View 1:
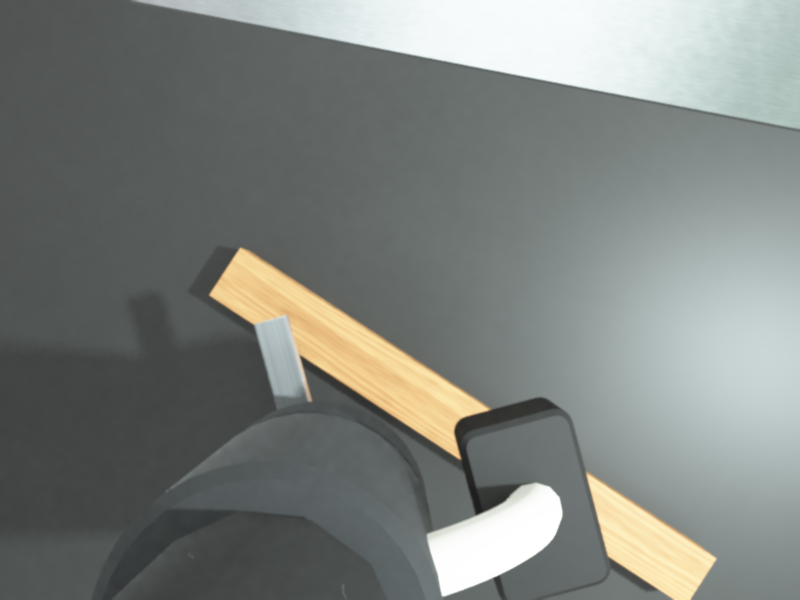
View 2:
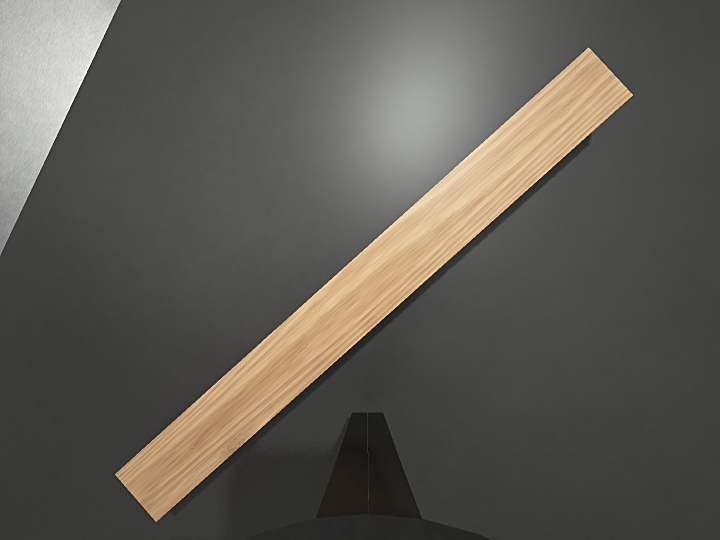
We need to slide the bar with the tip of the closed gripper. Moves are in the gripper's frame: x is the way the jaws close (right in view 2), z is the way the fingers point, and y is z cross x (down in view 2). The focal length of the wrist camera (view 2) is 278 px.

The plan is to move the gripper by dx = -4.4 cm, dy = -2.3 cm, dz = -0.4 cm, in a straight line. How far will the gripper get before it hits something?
About 2.4 cm
